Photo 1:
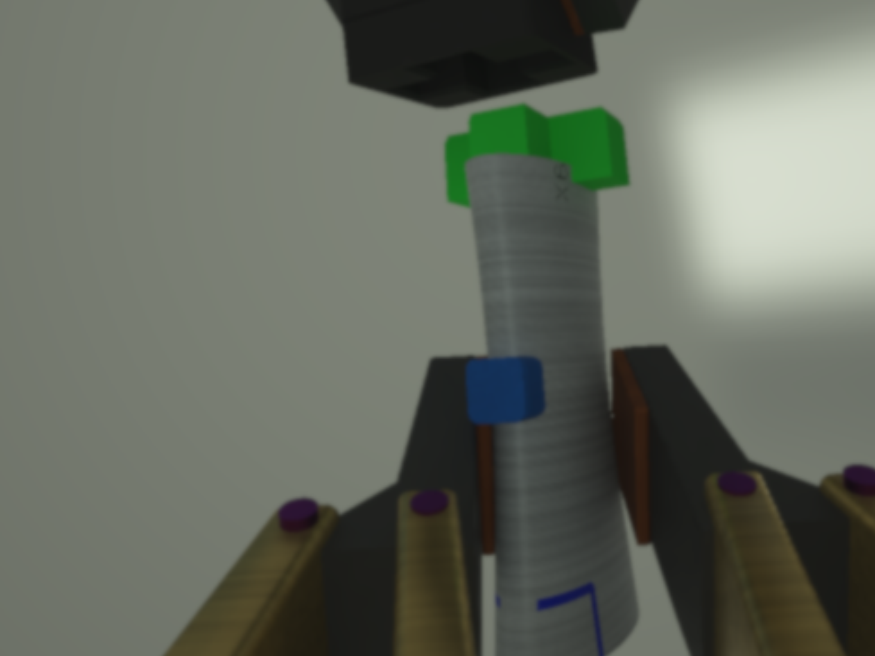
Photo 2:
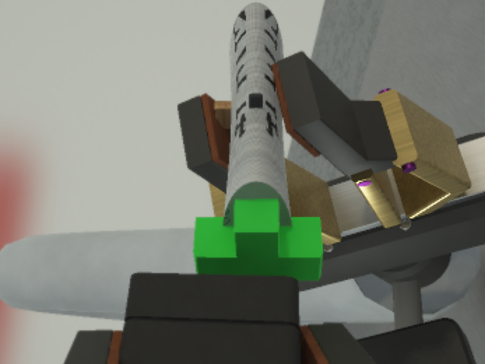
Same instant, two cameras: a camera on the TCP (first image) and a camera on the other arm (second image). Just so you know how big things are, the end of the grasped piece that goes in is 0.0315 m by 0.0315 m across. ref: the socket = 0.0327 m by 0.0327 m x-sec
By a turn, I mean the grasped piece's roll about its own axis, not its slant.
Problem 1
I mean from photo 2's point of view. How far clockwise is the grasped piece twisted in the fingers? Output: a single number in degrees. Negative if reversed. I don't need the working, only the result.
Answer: 26
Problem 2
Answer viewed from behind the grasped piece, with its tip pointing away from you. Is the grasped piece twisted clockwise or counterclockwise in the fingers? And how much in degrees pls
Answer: Counterclockwise, 26°
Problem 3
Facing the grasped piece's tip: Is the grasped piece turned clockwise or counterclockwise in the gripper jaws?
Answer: Clockwise
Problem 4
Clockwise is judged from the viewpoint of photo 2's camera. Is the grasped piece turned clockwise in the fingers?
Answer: Yes
